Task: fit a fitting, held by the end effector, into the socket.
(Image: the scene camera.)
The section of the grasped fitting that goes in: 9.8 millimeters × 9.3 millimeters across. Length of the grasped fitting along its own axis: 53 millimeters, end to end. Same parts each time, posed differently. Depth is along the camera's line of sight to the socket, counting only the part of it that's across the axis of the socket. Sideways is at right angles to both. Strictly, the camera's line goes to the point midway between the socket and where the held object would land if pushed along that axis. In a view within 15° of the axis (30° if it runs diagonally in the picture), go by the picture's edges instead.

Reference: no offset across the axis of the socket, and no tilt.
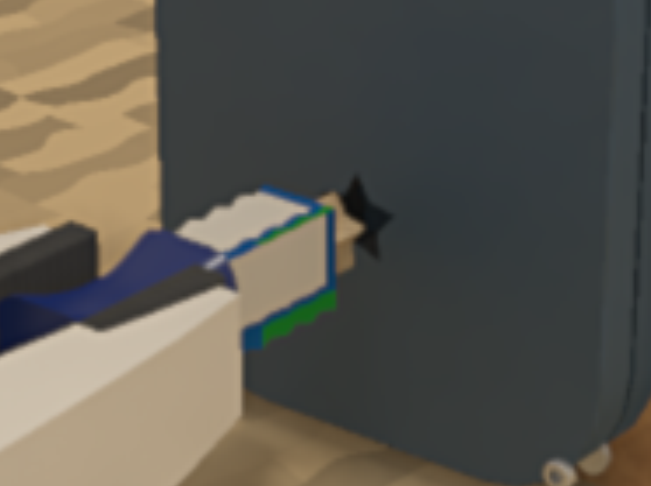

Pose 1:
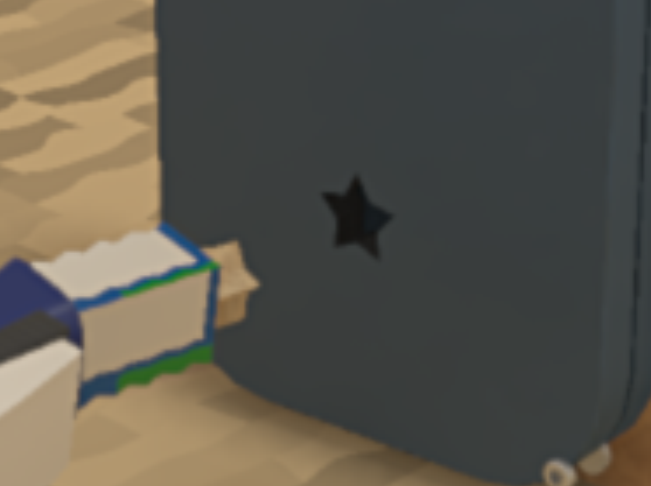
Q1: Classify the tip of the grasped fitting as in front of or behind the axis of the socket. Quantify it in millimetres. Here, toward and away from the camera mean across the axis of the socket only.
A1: 1 mm in front
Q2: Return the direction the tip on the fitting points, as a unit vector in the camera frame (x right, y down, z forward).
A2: [0.75, -0.26, 0.61]

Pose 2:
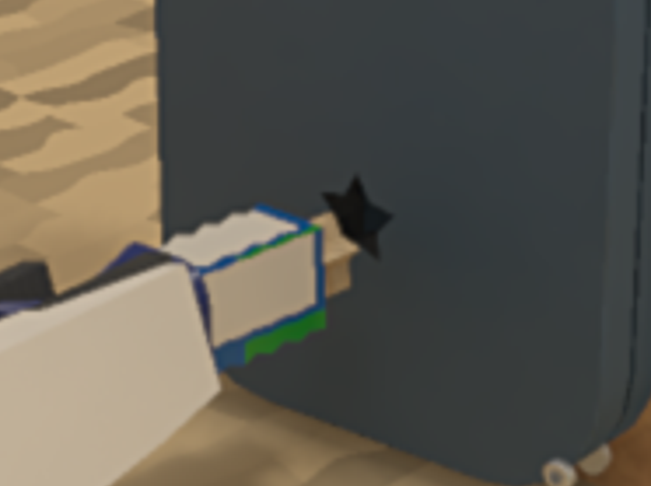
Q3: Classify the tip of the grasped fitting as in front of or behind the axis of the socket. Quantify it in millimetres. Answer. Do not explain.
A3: 1 mm behind
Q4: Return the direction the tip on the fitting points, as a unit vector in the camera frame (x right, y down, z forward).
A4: [0.69, -0.30, 0.66]

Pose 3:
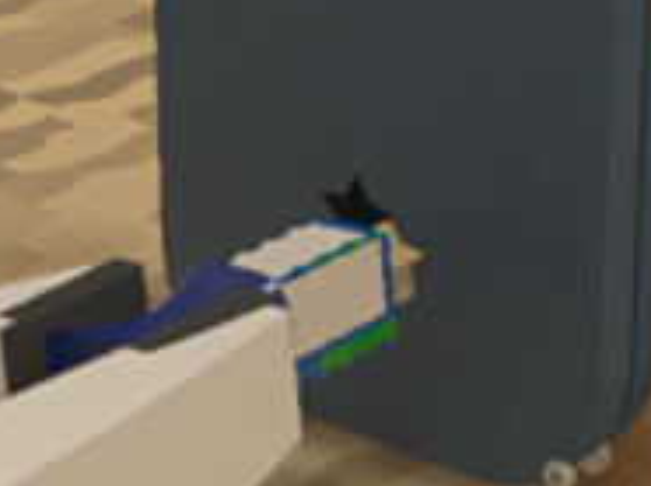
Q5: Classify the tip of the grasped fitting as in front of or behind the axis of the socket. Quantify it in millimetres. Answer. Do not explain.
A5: 8 mm in front
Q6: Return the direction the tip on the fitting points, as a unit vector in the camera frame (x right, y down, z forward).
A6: [0.62, -0.32, 0.71]

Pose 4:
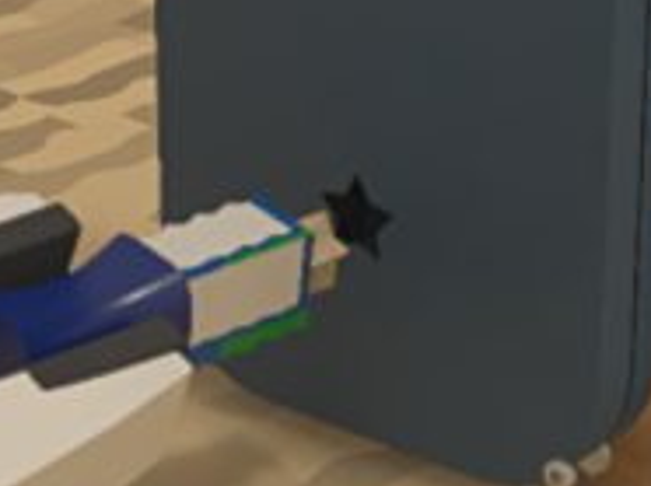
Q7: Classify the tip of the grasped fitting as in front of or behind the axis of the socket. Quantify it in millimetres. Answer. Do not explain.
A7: 3 mm behind
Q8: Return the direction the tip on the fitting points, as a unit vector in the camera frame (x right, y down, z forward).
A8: [0.72, -0.29, 0.63]

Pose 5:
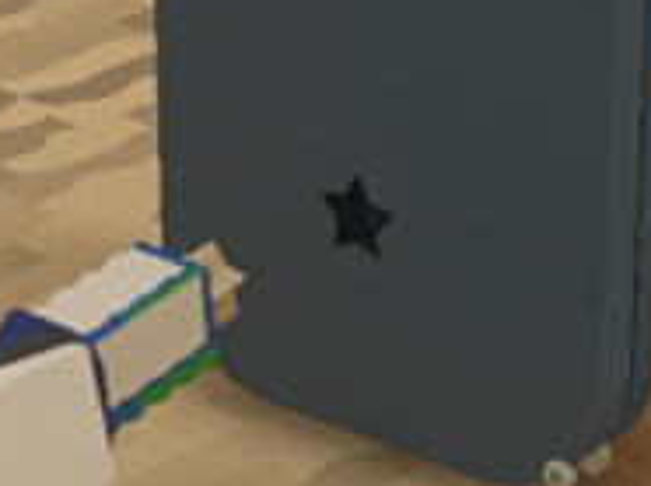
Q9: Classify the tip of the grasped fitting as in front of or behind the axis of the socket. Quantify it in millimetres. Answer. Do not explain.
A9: 1 mm behind
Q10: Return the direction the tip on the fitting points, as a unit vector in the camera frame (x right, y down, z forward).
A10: [0.60, -0.44, 0.67]

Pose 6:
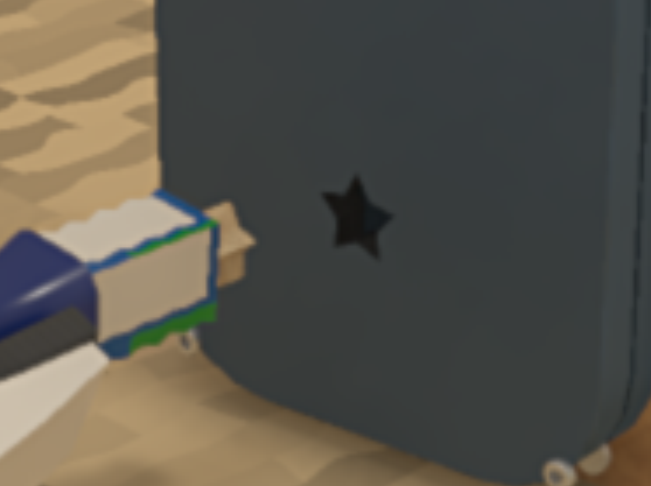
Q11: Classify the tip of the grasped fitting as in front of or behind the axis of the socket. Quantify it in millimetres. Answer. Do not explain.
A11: 4 mm behind
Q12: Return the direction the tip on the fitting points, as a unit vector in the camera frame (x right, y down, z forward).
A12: [0.69, -0.30, 0.66]

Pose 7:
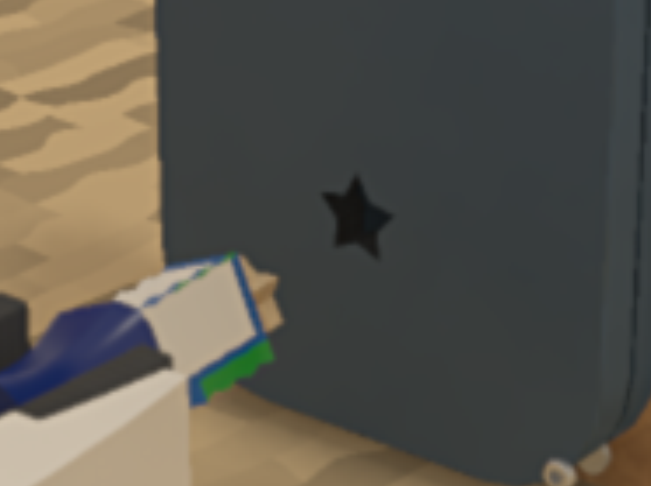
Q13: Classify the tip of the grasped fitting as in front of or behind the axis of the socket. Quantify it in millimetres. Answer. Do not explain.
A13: 0 mm
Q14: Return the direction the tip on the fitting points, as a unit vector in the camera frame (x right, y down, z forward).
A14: [0.52, -0.33, 0.78]
